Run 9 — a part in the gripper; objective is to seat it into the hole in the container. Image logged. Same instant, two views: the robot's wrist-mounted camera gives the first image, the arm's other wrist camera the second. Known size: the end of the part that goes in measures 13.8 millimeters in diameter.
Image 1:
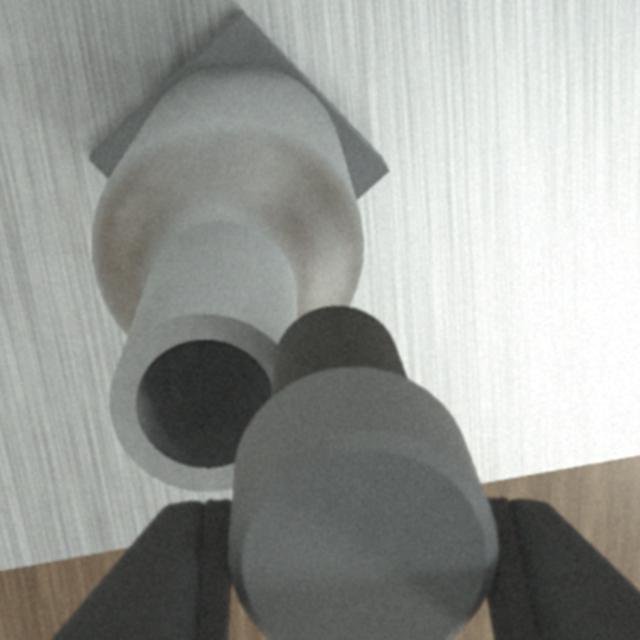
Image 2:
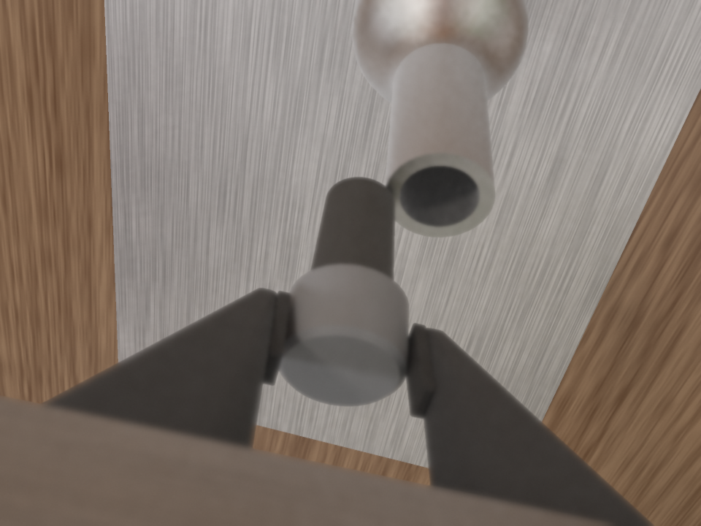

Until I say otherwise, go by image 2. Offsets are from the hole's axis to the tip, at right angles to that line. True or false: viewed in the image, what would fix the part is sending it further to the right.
True

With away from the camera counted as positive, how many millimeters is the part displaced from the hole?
1.3 mm
